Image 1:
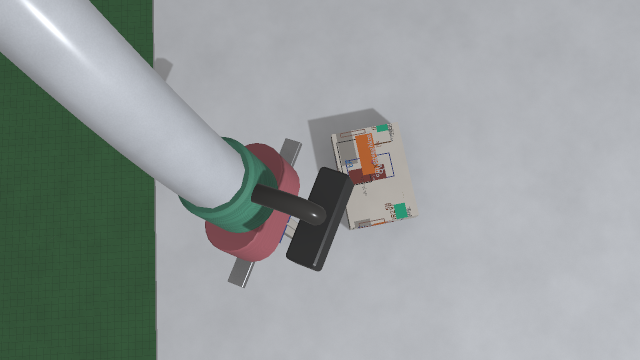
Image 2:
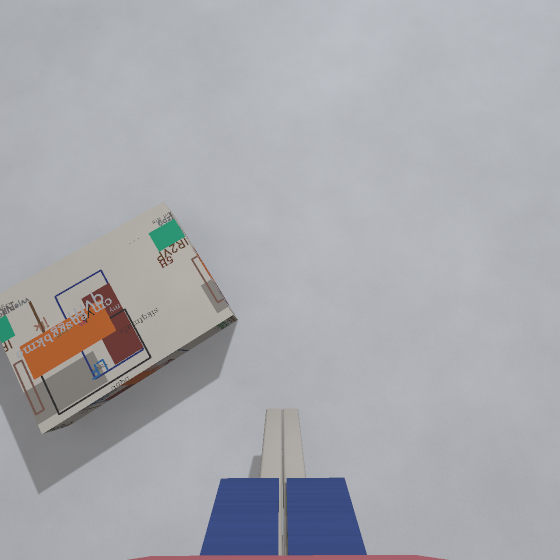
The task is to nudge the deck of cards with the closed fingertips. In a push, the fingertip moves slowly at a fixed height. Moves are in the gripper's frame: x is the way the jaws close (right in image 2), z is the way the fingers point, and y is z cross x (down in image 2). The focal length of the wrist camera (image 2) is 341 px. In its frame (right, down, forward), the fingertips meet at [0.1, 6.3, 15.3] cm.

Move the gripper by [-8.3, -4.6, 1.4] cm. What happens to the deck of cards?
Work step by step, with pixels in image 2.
The push goes from [282, 420] to [109, 313].
In image 2, it goes mostly left.
The center of mass is at [117, 311]. Projected to the push's height, it's at [113, 310].
The push's line passes through the center of mass.
Pushing left, through the center of mass, slides it with almost no turn.
Answer: It slides along with almost no turn.
